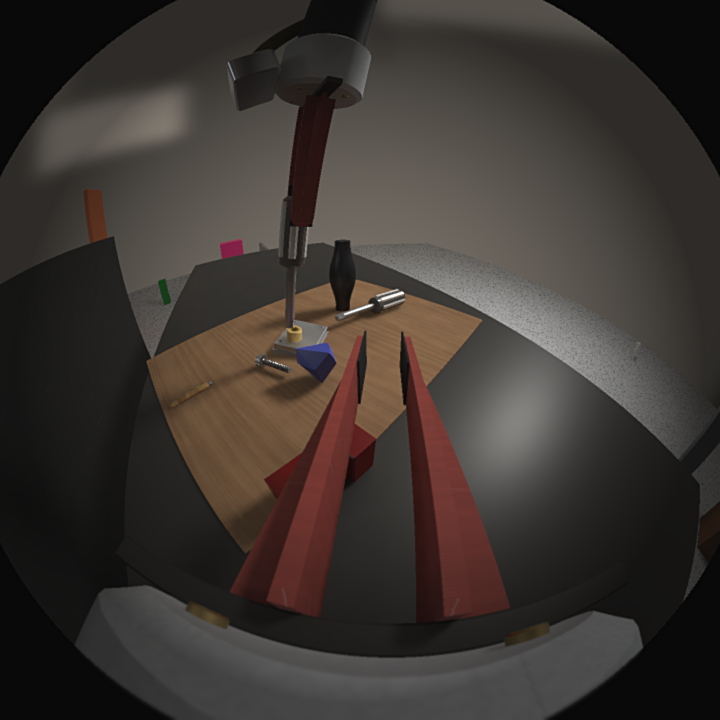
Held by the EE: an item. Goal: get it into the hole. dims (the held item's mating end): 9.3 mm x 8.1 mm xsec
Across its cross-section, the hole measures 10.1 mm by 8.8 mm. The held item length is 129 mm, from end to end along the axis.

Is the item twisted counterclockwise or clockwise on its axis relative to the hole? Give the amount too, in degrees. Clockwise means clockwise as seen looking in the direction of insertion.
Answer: Hard to tell from this view: probably between 26.0° clockwise and 26.0° counterclockwise. A closer look or another angle would help.
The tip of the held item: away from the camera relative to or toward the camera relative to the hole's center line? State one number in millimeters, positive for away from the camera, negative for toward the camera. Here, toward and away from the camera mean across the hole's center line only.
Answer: -17
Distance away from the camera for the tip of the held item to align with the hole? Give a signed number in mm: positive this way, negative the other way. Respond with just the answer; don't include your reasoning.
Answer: 17
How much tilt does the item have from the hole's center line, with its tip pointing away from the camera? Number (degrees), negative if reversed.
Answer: 0.0
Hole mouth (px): (294, 329)
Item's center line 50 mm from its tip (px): (290, 281)
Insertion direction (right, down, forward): [-0.16, 0.79, 0.59]
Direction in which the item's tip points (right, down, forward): [-0.16, 0.79, 0.59]
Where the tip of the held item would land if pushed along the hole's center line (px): (289, 337)
